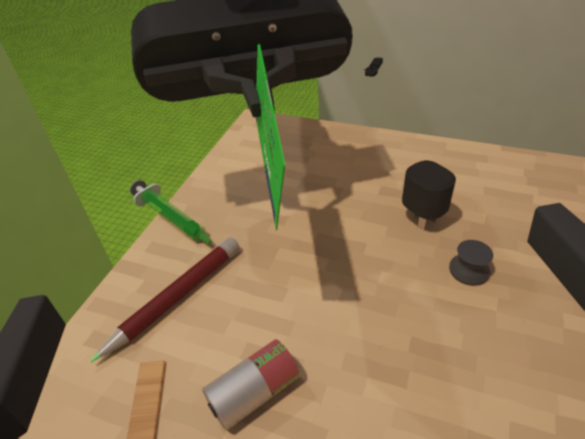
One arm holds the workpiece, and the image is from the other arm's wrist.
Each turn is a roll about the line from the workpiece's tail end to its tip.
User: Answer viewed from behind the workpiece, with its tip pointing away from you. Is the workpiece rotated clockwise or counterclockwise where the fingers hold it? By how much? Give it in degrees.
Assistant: 6.0 deg counterclockwise
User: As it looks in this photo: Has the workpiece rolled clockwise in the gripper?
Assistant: yes
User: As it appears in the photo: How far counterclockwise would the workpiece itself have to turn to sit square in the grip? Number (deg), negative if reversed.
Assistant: 6.0
